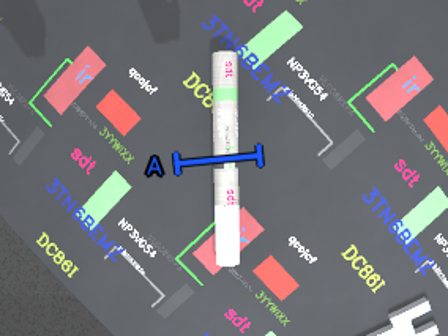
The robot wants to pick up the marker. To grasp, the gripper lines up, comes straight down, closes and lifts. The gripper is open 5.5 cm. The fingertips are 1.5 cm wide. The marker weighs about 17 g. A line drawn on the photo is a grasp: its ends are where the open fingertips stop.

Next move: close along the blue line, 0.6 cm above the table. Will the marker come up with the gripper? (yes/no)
yes
